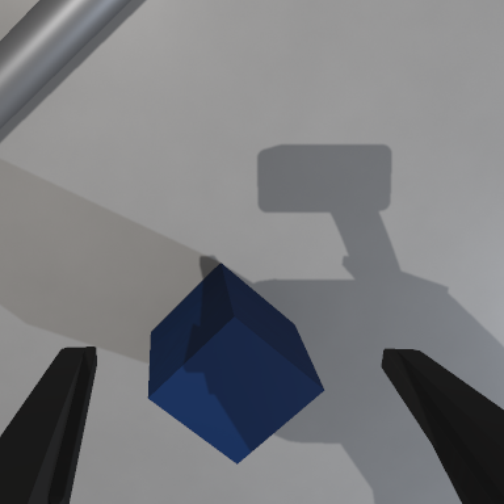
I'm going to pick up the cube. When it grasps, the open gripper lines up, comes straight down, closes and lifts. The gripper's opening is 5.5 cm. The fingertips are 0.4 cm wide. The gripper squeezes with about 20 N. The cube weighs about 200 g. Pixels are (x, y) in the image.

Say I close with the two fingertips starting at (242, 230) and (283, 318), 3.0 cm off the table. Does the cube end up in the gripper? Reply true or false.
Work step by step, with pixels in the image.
Way in: a finger hits the cube at (296, 367).
Answer: false
